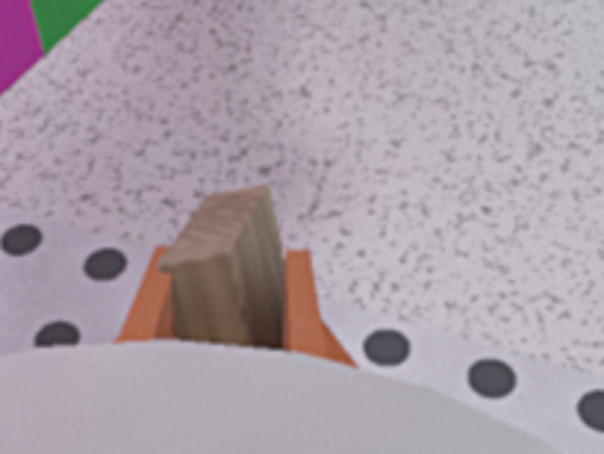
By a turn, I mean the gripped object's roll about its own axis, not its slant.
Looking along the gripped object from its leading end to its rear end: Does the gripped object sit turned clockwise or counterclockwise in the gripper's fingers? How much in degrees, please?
13° clockwise

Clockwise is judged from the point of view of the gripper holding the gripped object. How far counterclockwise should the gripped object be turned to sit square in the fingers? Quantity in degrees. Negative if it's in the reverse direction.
-13

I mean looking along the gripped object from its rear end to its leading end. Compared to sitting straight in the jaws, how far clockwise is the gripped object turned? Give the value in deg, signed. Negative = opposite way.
-13

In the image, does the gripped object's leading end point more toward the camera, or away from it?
away

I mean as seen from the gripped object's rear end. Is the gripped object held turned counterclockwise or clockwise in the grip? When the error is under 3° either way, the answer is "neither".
counterclockwise
